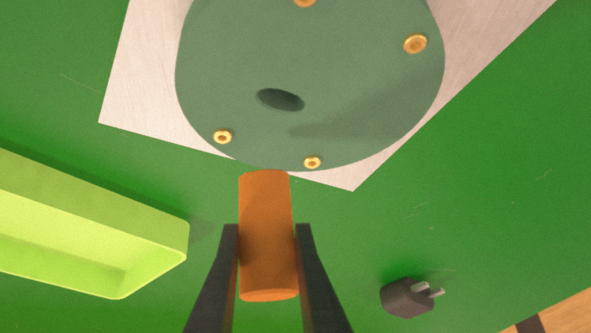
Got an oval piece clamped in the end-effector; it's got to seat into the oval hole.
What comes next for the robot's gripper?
Swing the oval piece's back end 3 degrees toward the camera, pivoting on its tip. Turn it 31 degrees clockwise, as seen from its back end. Move the oval piece 6.9 mm right and 13.8 mm toward the camera. Then push it straight in.
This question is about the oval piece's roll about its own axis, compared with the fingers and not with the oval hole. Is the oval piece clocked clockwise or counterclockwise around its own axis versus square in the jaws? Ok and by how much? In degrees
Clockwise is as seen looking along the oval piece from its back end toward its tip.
5 degrees counterclockwise
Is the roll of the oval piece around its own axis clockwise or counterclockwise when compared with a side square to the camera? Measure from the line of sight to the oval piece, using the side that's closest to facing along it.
counterclockwise
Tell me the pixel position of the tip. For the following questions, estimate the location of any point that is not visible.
x=263, y=174
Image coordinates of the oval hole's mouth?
x=281, y=101
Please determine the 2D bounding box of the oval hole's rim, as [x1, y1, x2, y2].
[257, 89, 305, 113]
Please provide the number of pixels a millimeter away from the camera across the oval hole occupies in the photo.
2.2
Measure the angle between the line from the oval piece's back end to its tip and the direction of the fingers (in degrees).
35
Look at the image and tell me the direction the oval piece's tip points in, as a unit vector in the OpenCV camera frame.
[-0.06, -0.79, 0.61]
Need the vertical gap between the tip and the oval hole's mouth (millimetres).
19.5
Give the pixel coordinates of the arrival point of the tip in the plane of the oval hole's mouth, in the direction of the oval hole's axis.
x=262, y=130
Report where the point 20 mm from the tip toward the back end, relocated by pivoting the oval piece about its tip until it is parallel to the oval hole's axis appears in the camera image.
x=264, y=228
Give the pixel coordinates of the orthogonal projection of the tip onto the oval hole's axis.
x=284, y=146
